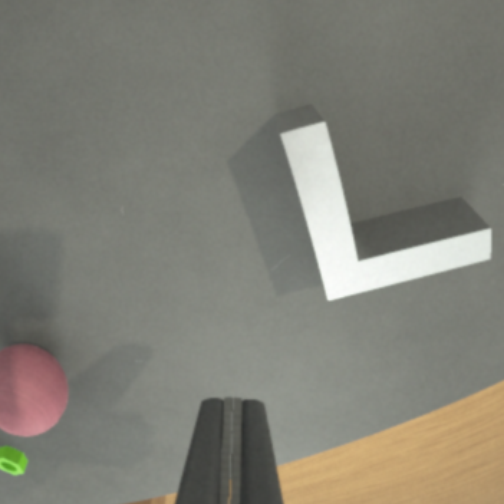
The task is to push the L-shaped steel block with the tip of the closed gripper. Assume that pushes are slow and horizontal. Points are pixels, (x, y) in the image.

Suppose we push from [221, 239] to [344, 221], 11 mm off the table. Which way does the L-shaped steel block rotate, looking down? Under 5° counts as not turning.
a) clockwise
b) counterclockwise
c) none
c
